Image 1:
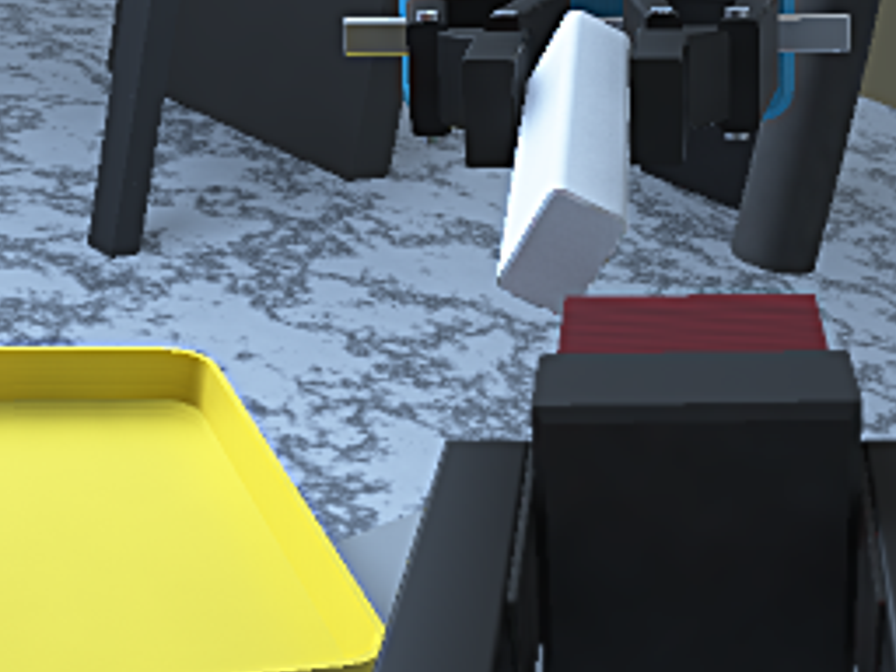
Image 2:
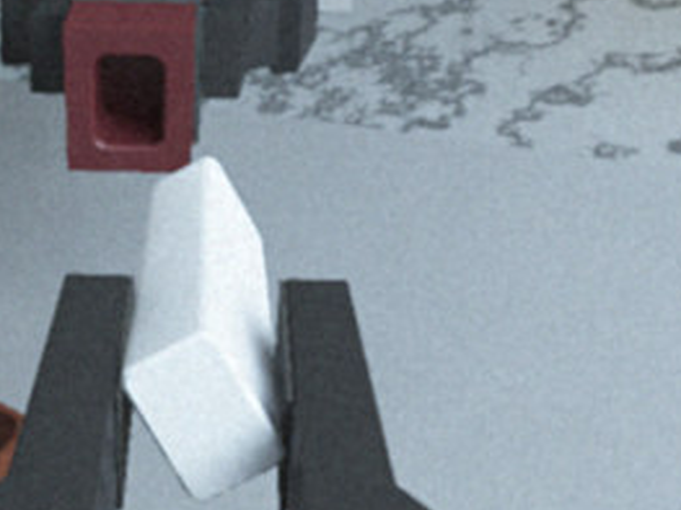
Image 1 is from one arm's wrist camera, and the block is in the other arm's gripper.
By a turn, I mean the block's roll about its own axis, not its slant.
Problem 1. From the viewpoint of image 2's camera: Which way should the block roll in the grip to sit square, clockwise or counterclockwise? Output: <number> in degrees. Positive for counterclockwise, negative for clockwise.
-30
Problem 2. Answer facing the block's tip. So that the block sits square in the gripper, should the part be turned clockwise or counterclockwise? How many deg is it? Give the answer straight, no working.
Counterclockwise, 30 deg
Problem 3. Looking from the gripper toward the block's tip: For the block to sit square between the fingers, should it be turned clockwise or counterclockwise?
Clockwise
